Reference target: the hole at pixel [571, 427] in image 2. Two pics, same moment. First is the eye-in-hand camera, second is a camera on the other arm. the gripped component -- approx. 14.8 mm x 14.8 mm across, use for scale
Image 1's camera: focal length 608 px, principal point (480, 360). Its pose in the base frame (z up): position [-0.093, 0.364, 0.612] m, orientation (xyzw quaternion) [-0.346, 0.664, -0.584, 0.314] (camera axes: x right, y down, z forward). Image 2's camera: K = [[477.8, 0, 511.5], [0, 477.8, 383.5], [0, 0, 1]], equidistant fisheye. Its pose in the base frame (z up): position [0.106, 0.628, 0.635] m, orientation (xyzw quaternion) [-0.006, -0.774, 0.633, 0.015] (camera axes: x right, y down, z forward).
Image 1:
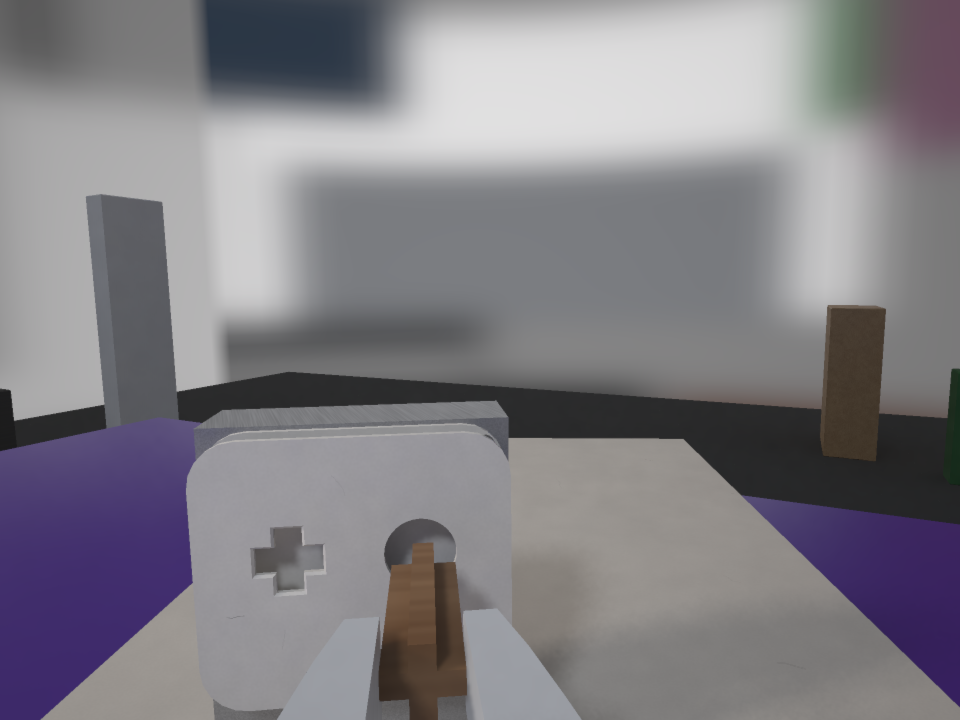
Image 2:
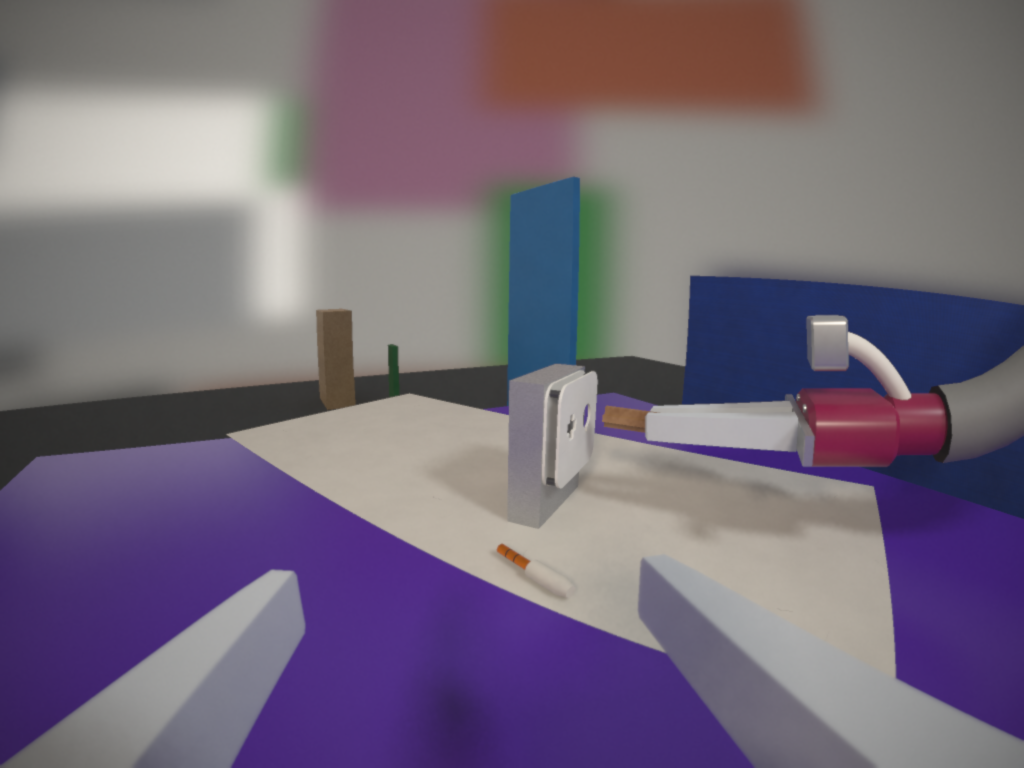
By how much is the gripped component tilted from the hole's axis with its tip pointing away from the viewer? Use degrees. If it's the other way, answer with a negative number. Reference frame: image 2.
1
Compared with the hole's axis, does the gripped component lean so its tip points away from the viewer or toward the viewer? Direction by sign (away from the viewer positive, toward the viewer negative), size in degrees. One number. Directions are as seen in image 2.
1
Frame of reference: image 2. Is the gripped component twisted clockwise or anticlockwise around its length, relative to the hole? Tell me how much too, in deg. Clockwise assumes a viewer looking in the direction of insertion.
0 degrees
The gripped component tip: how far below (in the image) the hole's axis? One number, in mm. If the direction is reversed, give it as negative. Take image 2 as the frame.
-10.8
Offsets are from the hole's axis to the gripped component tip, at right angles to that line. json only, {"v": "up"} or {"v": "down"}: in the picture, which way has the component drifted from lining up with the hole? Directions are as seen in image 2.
{"v": "up"}
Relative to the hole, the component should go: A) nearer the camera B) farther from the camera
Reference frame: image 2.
A
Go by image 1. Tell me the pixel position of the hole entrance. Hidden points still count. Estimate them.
(288, 561)
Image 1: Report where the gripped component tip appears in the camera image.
(423, 573)
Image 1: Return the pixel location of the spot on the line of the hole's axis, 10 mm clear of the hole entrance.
(280, 580)
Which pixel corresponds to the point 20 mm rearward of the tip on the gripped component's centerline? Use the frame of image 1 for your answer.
(423, 620)
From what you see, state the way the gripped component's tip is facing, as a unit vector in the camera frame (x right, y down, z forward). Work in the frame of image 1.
[-0.09, -0.13, 0.99]
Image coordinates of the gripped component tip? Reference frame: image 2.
(605, 416)
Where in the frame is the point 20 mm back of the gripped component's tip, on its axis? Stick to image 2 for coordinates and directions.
(631, 419)
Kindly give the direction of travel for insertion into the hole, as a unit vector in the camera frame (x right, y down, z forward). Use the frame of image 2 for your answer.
[-0.90, -0.10, 0.43]
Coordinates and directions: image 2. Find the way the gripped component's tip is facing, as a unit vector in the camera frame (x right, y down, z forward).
[-0.88, -0.11, 0.45]
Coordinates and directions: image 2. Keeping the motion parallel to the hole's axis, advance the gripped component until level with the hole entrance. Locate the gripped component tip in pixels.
(587, 413)
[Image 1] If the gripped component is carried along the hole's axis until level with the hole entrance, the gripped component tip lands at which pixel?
(422, 547)
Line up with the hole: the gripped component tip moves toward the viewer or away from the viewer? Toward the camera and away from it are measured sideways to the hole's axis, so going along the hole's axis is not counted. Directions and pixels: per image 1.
Away
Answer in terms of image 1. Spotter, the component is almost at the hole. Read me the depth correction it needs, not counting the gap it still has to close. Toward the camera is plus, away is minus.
-9.2 mm
